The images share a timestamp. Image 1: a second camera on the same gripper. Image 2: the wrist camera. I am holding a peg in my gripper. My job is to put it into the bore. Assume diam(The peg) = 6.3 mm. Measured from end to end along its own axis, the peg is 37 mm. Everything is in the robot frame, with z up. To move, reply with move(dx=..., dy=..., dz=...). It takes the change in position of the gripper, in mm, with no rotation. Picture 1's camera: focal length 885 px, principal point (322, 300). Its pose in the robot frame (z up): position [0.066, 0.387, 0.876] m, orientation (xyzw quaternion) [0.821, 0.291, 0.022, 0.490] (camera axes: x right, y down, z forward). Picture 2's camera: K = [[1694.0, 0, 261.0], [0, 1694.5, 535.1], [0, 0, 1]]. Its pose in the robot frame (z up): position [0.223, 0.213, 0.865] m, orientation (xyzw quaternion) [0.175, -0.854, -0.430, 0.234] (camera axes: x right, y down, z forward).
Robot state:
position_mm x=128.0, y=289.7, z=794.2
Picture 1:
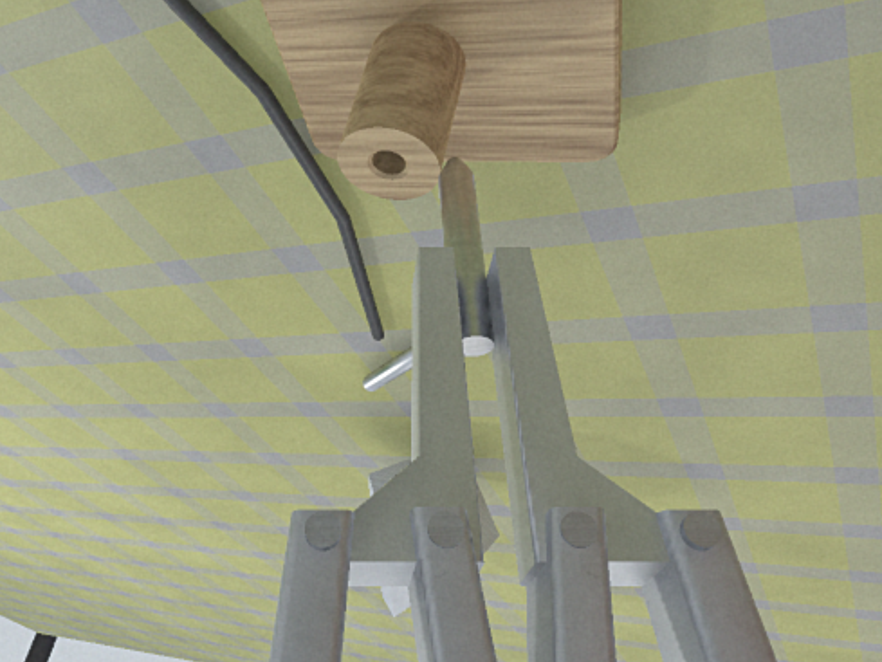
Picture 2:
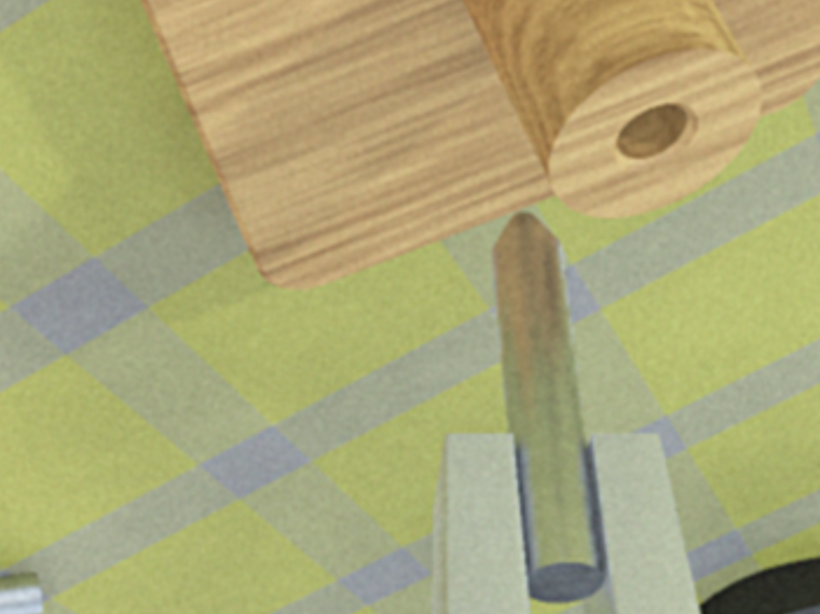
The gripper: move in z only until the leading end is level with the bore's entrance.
move(dx=0.0, dy=0.0, dz=-1.4)
